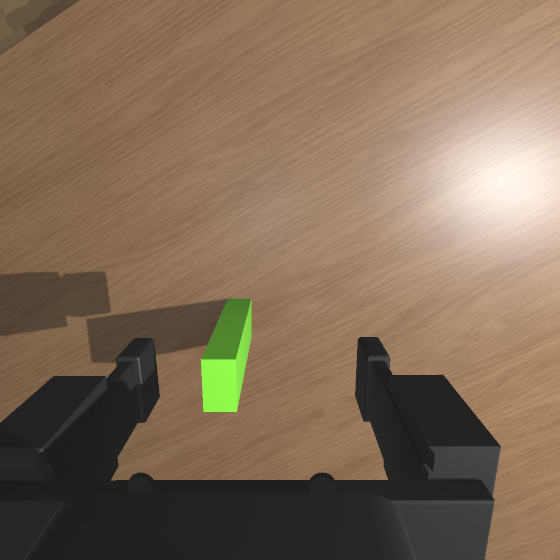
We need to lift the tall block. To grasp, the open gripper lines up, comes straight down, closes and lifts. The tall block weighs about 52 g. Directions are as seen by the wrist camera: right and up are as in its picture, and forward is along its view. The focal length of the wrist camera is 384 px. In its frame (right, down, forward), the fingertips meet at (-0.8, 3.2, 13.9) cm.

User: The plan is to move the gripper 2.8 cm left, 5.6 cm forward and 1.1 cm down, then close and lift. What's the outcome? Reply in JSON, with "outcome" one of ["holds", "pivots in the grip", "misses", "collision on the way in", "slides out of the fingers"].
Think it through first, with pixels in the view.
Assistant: Open fingertips: (137, 365) and (278, 365)
Their height above the table: 10.7 cm
Way in: clear.
Between the pads: nothing. They close 0.5 cm short of it.
Answer: {"outcome": "misses"}
